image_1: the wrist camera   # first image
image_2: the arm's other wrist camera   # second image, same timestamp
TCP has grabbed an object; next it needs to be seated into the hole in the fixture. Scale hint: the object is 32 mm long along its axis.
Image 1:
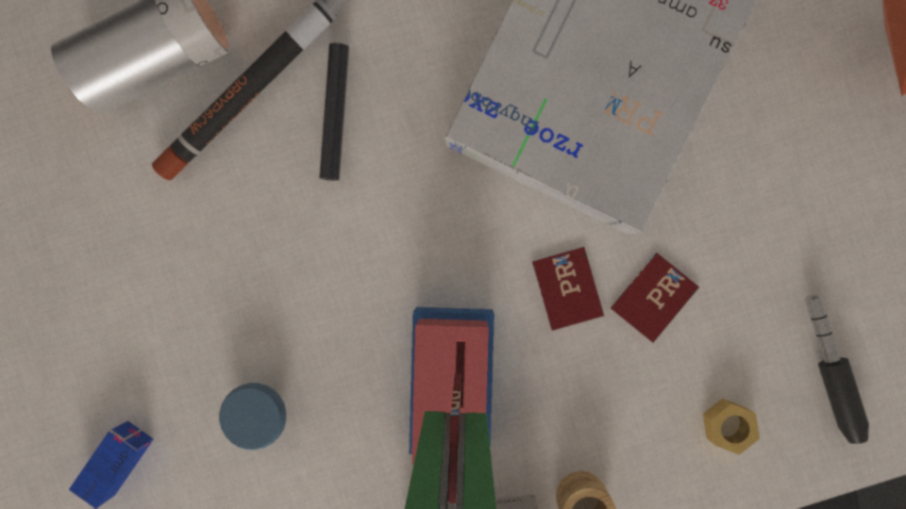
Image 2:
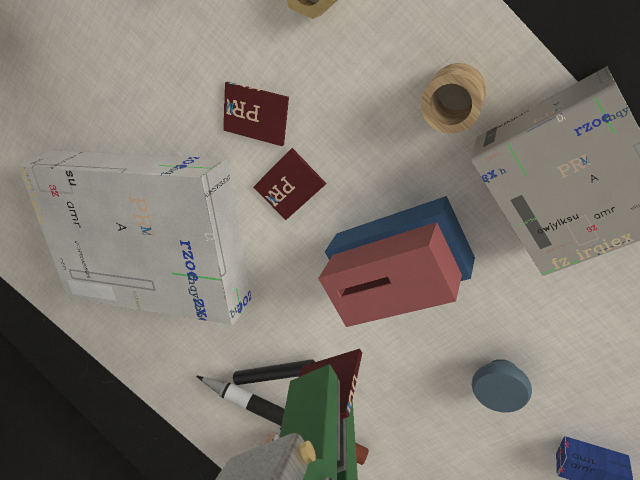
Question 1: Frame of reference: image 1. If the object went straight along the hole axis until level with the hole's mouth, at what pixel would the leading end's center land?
(459, 377)
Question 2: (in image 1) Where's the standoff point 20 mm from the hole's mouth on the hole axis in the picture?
(459, 385)
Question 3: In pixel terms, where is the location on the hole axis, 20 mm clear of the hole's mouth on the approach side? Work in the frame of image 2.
(350, 314)
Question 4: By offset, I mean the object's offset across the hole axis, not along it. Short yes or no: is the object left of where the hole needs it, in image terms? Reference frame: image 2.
No
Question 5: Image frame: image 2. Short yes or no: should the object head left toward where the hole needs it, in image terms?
Yes
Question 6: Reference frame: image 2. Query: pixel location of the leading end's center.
(331, 359)
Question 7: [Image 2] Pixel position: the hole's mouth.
(363, 287)
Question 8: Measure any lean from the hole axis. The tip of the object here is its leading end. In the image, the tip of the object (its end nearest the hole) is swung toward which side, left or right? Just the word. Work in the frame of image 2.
left
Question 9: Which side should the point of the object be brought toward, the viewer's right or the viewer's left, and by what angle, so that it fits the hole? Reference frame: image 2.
The viewer's right, 6°
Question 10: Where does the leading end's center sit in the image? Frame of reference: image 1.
(456, 410)
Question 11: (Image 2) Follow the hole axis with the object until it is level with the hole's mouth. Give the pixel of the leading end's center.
(366, 287)
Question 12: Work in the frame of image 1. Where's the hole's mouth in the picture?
(459, 374)
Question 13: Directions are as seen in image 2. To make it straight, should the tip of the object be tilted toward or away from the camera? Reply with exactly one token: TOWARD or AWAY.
TOWARD
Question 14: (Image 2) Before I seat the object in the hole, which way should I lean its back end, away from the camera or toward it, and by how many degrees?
Away from the camera, by 6 degrees.
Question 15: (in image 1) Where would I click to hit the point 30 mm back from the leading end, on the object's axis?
(453, 457)
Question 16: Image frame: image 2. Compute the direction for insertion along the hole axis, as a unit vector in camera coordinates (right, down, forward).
[0.33, -0.48, 0.81]
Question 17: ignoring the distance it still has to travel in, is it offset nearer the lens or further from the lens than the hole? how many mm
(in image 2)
nearer the lens, 0.9 mm
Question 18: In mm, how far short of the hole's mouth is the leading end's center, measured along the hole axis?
48.0 mm
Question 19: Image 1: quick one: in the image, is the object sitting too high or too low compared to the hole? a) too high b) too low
b
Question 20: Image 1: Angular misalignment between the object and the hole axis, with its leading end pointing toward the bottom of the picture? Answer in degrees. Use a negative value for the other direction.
-9
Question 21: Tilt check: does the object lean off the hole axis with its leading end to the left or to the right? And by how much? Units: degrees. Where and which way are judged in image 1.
right, 1°
